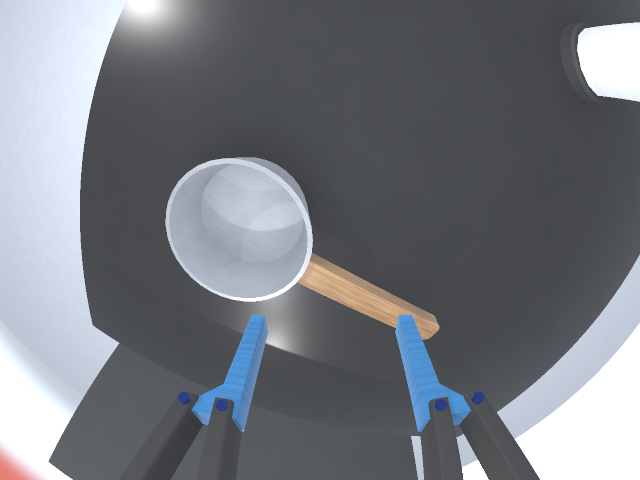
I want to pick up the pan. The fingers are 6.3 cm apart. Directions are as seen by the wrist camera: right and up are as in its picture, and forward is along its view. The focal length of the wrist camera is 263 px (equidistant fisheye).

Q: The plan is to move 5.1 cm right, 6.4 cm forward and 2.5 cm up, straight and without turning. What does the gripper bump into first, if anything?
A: Nothing
